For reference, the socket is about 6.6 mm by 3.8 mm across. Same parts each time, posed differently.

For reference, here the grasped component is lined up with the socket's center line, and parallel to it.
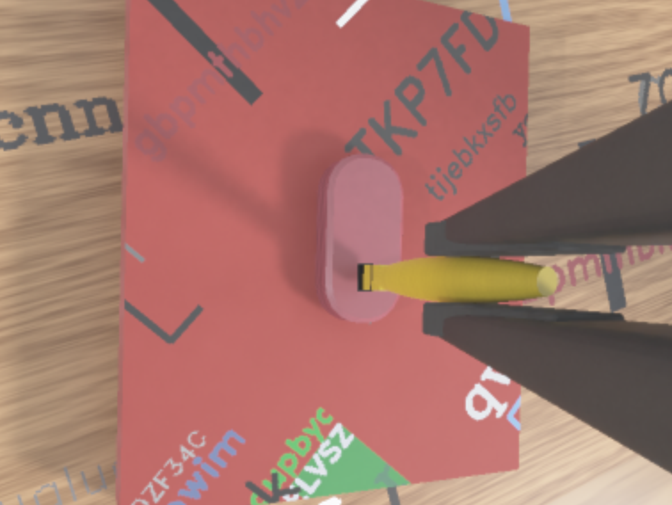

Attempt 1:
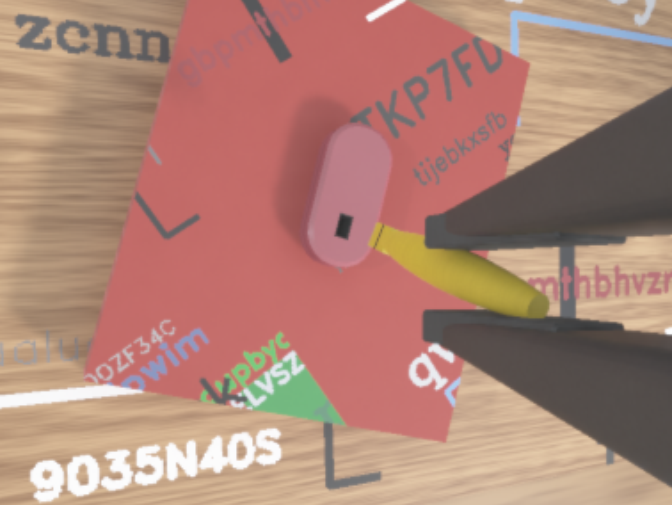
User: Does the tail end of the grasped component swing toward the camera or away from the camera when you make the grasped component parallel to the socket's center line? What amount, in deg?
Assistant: 5° away
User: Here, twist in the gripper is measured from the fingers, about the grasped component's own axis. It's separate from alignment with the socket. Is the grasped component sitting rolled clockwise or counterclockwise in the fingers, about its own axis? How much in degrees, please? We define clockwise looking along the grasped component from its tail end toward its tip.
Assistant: 17° clockwise
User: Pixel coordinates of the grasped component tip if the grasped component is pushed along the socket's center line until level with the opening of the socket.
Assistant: (335,240)

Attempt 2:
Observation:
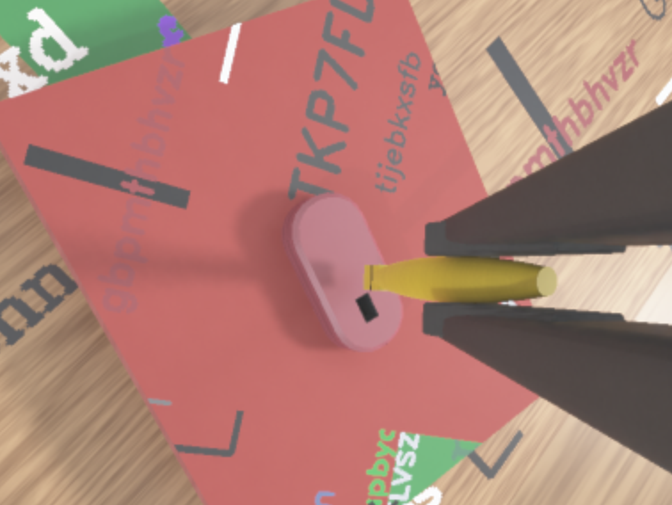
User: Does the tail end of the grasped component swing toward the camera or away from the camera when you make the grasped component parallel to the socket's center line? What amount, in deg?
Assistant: 3° away
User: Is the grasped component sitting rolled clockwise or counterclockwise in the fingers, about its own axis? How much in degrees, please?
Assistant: 0°
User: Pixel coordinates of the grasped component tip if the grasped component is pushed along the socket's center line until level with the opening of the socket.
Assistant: (359,277)

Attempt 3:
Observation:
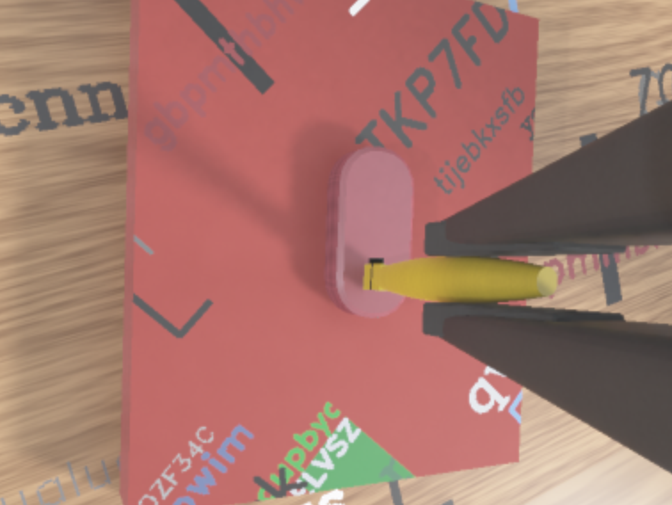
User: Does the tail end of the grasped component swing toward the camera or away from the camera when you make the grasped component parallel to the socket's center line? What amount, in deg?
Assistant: 2° away
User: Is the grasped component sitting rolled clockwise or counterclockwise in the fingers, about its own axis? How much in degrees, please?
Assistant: 3° clockwise
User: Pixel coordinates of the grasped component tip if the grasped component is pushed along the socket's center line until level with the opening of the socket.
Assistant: (369,277)

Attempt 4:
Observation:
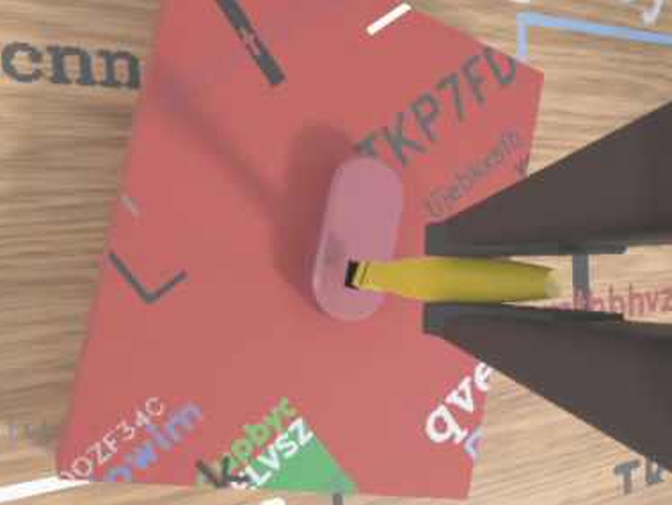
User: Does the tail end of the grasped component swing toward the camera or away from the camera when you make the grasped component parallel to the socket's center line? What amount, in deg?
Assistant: 0°
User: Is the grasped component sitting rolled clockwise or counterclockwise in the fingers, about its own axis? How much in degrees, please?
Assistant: 21° clockwise
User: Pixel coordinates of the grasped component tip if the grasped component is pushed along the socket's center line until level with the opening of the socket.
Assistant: (353,275)

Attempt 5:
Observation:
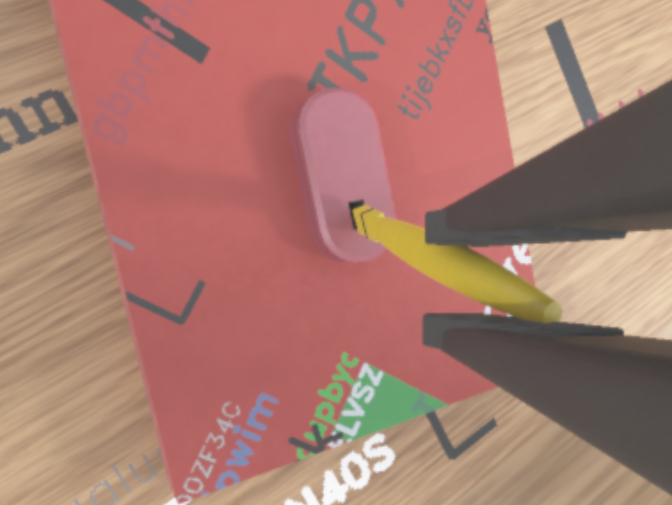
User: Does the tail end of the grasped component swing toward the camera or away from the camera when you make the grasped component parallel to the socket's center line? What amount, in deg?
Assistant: 1° toward
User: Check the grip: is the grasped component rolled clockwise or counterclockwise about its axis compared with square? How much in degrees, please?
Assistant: 26° counterclockwise
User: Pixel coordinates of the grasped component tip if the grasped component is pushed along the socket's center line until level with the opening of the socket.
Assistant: (357,219)

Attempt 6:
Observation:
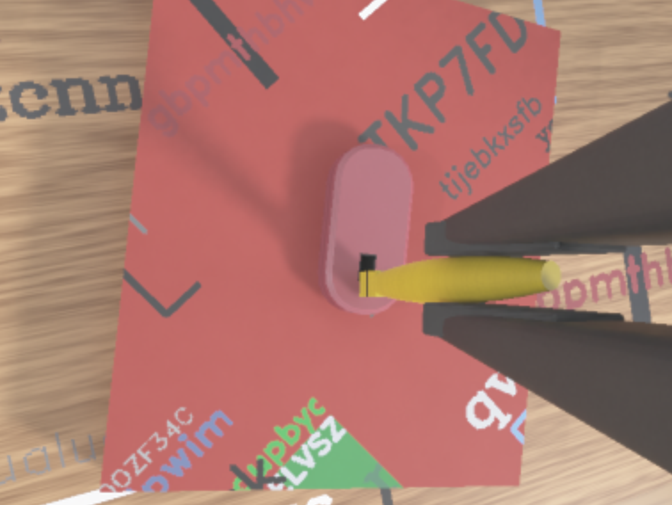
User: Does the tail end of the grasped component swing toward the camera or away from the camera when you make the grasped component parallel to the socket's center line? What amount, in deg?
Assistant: 6° toward
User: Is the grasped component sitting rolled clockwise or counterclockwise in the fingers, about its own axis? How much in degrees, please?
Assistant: 0°
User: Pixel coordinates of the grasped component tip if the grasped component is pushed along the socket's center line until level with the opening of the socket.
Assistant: (365,284)

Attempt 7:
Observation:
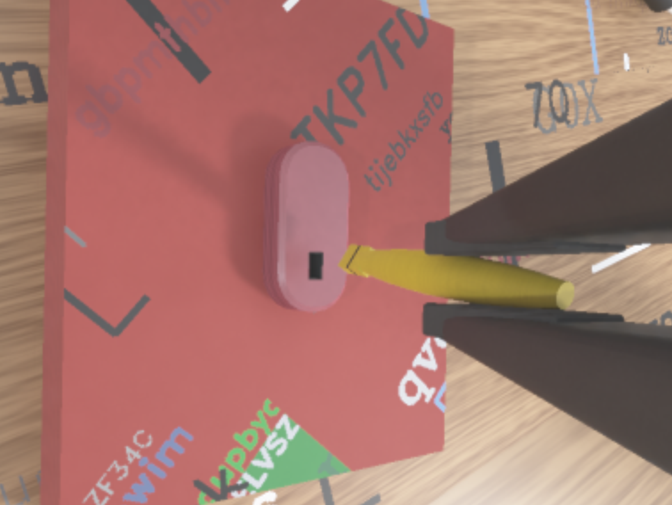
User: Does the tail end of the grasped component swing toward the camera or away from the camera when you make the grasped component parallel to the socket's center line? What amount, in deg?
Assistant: 5° away
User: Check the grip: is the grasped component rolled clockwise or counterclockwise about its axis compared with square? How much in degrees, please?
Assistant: 31° clockwise
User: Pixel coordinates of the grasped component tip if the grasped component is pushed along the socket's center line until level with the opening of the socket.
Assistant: (327,258)
